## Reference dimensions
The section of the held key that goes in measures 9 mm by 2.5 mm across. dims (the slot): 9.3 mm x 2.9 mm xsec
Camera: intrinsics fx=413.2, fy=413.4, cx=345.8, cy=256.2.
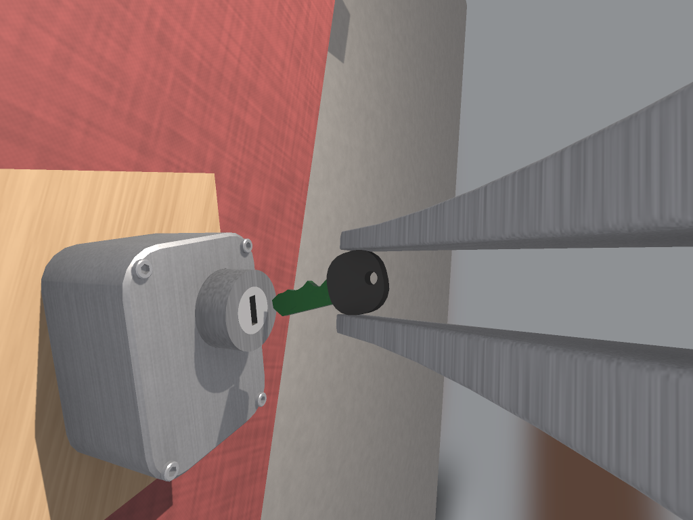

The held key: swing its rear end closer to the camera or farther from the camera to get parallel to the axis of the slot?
Farther

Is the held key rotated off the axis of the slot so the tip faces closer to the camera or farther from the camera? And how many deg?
Farther, 6 degrees

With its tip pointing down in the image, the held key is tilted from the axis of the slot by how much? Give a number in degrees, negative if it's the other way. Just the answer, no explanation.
15

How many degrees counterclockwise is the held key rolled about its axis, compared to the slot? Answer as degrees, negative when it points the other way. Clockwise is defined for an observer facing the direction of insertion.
-14

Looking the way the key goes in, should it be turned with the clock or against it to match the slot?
Against it

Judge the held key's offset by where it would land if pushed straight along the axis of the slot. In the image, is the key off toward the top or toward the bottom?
Top

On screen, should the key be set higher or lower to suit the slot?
lower

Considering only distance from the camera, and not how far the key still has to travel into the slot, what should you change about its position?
Move it closer to the camera

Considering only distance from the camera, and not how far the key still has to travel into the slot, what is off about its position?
It is too far from the camera

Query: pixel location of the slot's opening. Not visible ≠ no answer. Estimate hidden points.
(253, 310)

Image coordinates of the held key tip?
(275, 304)

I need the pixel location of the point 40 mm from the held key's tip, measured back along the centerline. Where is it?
(384, 275)

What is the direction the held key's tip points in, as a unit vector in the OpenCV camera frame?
[-0.85, 0.26, 0.47]

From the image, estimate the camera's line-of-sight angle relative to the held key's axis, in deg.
51 degrees

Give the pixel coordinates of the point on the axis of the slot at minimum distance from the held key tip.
(262, 311)

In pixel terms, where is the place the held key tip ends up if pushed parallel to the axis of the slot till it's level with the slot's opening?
(265, 303)

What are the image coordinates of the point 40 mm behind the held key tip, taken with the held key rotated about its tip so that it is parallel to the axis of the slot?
(391, 312)

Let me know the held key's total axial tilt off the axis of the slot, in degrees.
16 degrees
